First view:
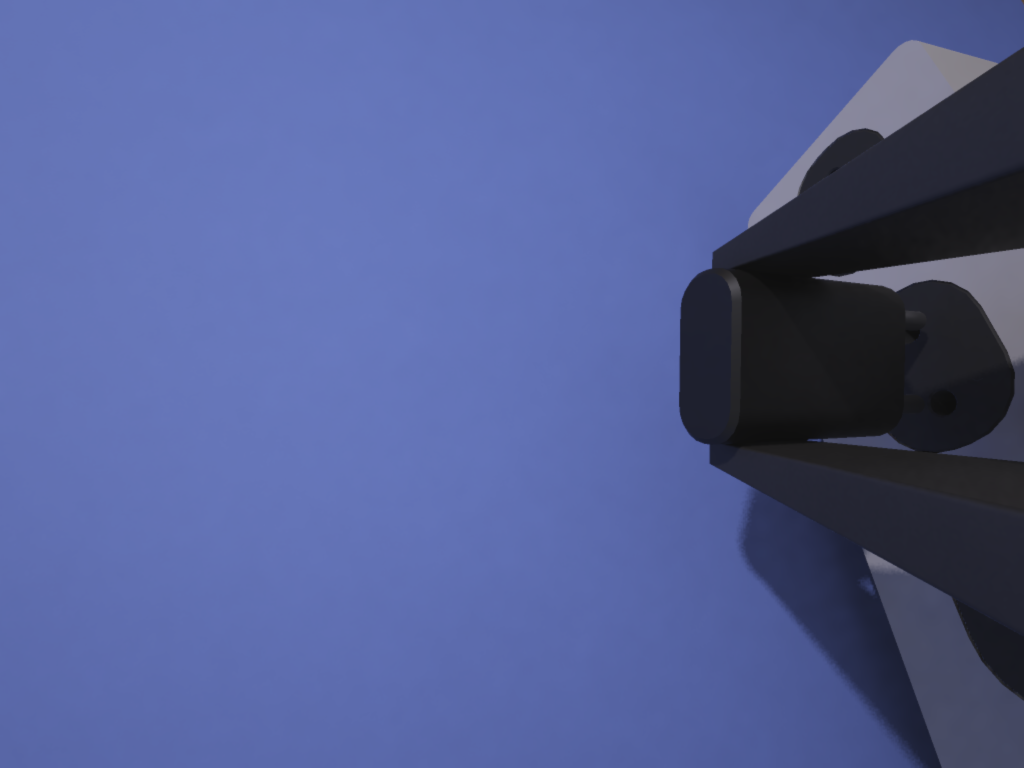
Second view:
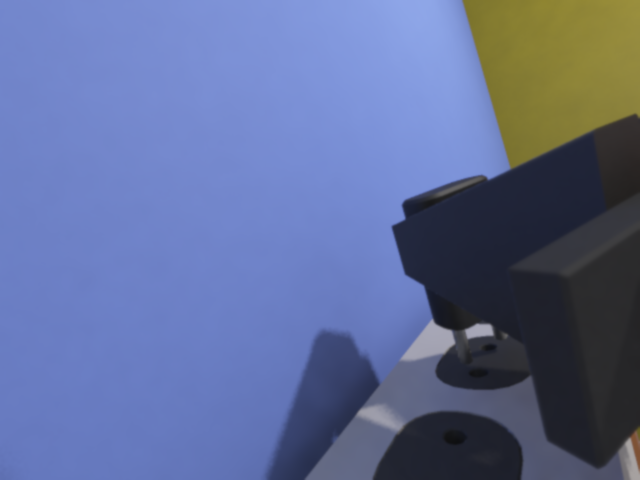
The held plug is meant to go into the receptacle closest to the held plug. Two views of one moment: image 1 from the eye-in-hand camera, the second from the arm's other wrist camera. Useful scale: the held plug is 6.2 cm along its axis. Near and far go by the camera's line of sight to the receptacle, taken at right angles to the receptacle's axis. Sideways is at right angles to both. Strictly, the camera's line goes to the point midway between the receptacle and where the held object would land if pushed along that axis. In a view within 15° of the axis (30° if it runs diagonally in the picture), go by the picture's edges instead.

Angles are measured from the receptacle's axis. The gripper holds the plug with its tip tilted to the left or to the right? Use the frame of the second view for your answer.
The tip is tilted to the left.
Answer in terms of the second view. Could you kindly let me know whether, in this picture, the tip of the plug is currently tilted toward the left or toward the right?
The tip is tilted toward the left.
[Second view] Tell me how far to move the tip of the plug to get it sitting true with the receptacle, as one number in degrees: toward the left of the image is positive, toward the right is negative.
-4°
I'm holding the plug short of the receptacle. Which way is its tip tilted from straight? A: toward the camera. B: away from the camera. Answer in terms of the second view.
B
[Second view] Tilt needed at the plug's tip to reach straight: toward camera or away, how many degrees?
Toward, 7°
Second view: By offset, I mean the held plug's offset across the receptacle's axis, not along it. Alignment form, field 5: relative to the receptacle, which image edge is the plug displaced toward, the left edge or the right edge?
Right edge
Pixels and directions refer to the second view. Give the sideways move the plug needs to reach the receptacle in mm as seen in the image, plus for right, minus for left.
-1 mm
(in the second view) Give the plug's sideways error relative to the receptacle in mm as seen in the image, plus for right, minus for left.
+1 mm
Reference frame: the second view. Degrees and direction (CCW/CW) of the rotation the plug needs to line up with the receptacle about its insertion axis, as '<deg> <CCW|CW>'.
28 CCW
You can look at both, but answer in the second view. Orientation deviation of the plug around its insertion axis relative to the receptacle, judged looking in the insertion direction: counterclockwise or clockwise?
clockwise
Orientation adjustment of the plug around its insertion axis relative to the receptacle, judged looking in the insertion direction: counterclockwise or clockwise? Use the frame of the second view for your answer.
counterclockwise
